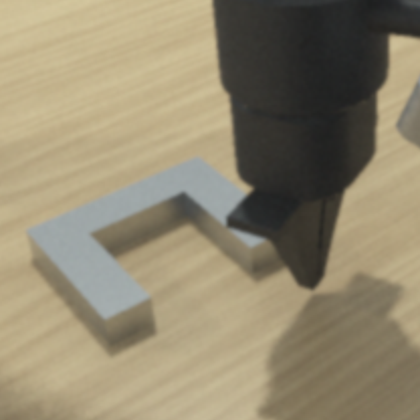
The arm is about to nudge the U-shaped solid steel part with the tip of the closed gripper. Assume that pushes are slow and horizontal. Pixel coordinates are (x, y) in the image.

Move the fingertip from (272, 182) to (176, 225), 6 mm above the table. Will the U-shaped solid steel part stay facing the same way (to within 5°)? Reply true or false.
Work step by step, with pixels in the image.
In the image, it goes mostly left.
The center of mass is at (150, 235).
The push's line passes through the center of mass.
Pushing left, through the center of mass, slides it with almost no turn.
Answer: true
